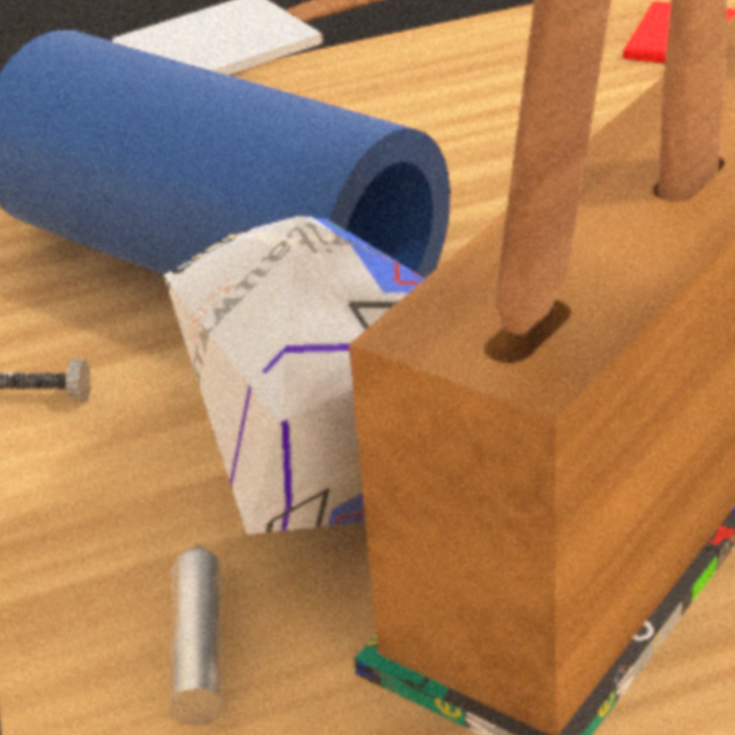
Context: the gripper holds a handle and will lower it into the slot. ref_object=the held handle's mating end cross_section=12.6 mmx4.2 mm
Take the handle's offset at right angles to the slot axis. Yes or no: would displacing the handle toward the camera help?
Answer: No
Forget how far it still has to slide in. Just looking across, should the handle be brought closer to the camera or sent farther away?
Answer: farther away
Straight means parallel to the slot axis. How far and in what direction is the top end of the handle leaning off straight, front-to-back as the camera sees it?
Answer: 3° away from the camera
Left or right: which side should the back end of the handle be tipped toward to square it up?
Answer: Left
